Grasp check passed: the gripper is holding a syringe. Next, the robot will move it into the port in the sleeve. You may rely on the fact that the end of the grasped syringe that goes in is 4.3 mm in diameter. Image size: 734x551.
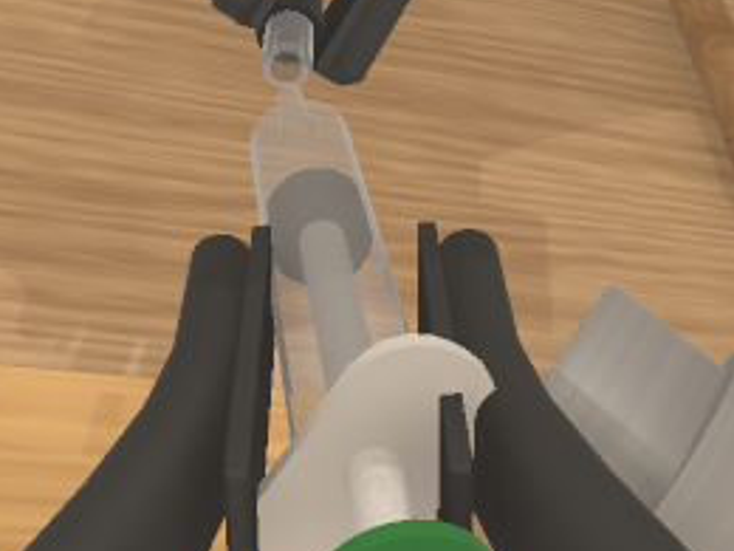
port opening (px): [286, 67]
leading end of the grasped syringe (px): [289, 94]
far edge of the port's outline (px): [285, 82]
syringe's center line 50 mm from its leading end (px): [336, 306]
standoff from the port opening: 6.4 mm
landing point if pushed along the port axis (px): [290, 75]
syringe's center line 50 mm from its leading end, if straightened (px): [272, 311]
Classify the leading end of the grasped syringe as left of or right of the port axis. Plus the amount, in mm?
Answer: right, 0.7 mm
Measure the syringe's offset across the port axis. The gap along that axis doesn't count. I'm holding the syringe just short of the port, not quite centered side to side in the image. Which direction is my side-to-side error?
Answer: Rightward.
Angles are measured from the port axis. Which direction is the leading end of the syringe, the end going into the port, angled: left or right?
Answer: left
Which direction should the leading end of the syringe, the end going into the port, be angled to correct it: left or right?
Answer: right
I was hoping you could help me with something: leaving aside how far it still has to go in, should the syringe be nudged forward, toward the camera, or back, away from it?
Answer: forward
